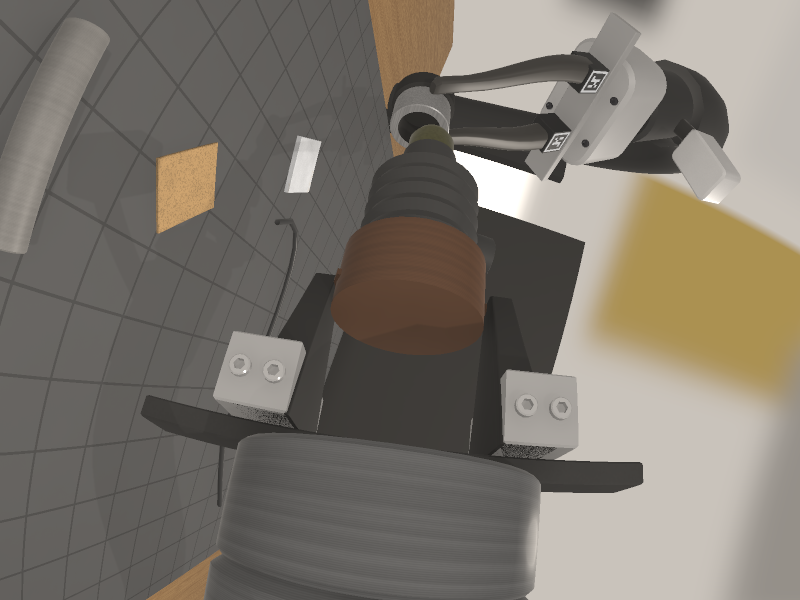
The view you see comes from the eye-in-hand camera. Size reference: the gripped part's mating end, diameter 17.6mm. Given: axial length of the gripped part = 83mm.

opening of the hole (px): (419, 129)
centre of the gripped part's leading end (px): (432, 137)
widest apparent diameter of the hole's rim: 43 px
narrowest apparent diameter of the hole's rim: 34 px
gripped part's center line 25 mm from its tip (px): (426, 179)
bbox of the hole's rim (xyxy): [398, 111, 440, 145]
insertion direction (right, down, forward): [0.13, -0.85, 0.52]
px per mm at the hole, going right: 2.4
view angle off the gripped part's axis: 37°
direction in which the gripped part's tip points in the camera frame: [0.13, -0.85, 0.51]
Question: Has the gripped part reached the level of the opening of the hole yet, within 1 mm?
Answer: no
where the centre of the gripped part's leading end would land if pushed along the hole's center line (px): (433, 126)
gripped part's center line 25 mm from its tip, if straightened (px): (426, 178)
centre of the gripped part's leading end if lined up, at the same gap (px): (417, 140)
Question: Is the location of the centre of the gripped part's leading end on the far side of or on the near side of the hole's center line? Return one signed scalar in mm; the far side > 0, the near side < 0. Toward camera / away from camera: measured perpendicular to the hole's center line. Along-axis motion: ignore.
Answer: -2.4
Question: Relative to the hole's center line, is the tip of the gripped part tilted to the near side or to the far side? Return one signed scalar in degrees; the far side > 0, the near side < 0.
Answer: -1
